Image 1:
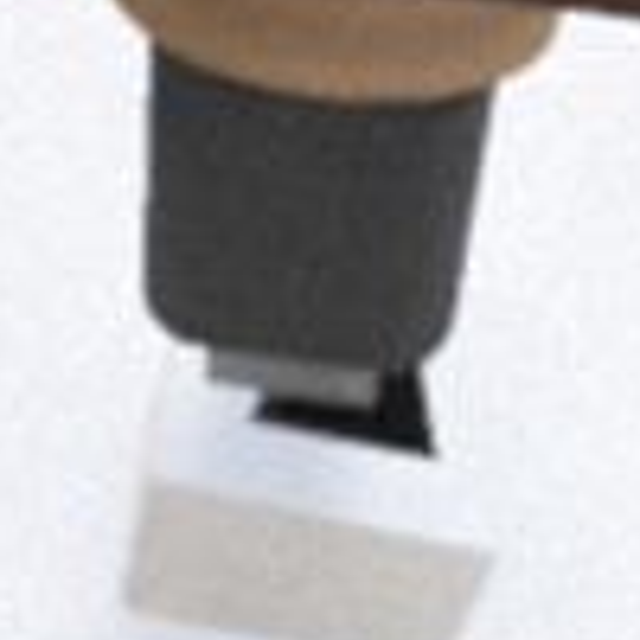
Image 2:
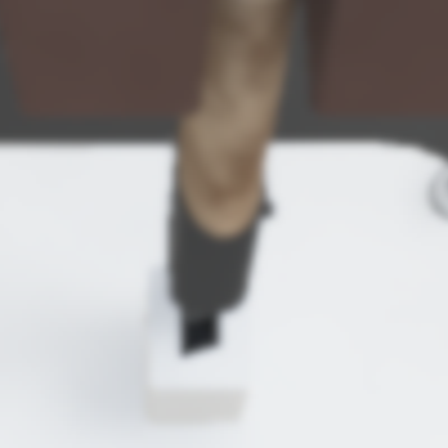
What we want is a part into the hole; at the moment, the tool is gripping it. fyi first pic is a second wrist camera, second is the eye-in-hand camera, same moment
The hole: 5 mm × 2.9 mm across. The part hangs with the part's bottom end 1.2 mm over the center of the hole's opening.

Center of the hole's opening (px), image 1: x=351, y=390
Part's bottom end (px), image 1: x=294, y=354
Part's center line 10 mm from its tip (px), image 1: x=313, y=166
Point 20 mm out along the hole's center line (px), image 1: x=498, y=8
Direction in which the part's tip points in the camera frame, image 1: [0.00, 0.37, 0.93]
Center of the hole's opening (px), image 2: x=200, y=325
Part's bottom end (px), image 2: x=202, y=296
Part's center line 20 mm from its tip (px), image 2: x=223, y=143
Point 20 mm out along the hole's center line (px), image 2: x=221, y=209
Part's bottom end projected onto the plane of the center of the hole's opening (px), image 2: x=201, y=303
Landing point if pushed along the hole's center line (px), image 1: x=287, y=373
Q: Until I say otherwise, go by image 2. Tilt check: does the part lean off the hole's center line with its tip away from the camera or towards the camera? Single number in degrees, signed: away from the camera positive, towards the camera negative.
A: -6
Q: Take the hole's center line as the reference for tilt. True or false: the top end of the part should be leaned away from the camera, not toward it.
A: False
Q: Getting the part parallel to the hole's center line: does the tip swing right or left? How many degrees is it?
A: 1° left
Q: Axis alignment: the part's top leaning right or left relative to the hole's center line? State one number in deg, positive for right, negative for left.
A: -1
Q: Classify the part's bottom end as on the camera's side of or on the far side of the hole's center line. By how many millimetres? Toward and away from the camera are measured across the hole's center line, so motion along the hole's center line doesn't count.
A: 1.8 mm to the far side
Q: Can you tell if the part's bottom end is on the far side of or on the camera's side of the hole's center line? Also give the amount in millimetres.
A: 1.8 mm to the far side
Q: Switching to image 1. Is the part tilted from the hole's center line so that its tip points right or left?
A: Right
